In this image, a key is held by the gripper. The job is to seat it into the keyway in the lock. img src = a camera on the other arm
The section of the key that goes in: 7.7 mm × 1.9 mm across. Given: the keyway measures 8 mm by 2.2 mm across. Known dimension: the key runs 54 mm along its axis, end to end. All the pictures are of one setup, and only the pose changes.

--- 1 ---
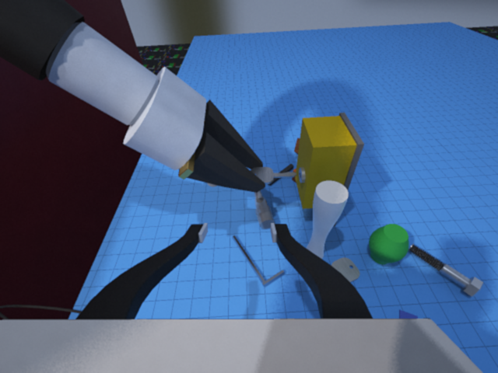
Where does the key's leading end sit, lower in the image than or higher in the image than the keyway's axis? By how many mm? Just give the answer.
higher, 1.3 mm

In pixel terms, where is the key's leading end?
[296, 174]

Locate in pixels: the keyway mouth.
[300, 175]

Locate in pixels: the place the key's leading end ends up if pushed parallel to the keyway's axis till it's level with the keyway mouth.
[299, 174]

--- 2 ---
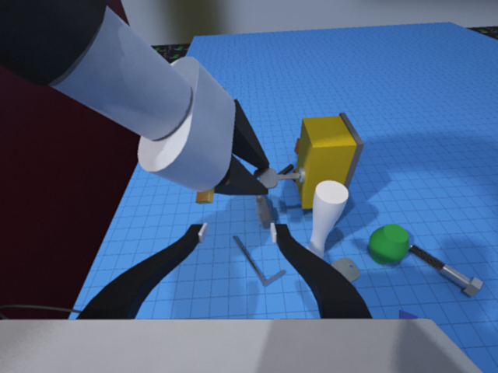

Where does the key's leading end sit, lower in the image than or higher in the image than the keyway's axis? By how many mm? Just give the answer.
0.0 mm

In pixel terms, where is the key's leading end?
[300, 175]

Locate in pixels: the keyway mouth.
[300, 175]

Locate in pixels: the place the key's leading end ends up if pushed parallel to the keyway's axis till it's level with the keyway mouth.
[300, 175]

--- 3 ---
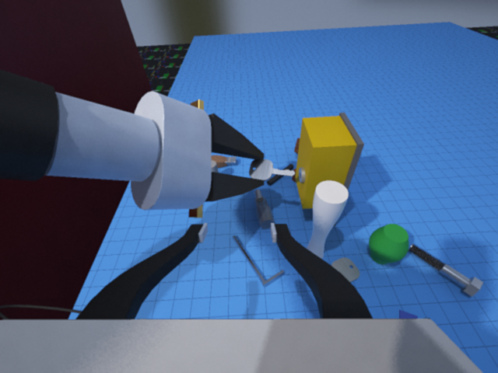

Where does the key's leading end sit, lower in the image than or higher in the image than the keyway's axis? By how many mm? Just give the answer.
higher, 2.2 mm

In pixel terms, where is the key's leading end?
[294, 173]

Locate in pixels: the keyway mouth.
[300, 175]

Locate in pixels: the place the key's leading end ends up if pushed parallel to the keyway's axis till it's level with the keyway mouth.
[299, 173]

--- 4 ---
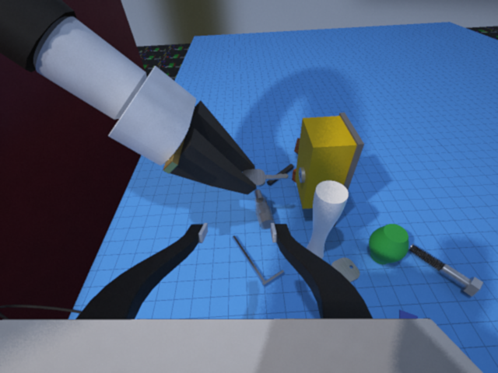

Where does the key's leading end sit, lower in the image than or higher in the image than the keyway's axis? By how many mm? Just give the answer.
0.0 mm

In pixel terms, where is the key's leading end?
[288, 175]

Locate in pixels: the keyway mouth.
[300, 175]

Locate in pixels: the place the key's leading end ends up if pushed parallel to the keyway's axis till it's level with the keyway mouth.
[300, 175]
